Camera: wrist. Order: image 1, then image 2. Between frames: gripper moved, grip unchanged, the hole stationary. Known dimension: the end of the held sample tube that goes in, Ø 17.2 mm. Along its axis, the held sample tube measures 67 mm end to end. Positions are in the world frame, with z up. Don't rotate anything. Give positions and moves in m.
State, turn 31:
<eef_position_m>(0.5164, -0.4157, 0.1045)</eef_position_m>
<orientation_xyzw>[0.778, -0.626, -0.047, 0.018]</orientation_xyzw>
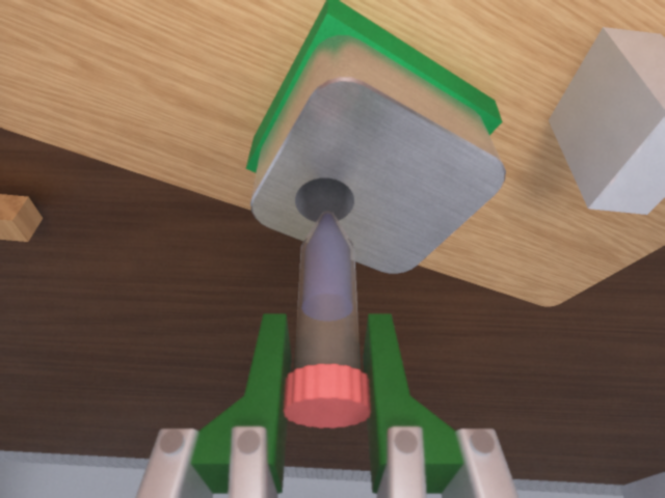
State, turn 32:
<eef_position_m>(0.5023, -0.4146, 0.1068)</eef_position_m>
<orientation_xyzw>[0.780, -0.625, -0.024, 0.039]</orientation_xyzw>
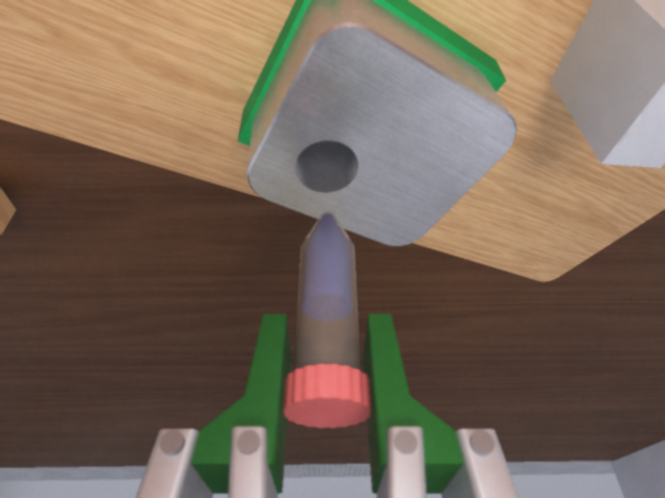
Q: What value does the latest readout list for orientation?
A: [0.780, -0.625, -0.024, 0.039]

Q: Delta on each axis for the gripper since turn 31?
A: (-0.0141, 0.0011, 0.0023)

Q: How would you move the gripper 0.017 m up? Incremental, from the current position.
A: (0.0000, 0.0000, 0.0170)
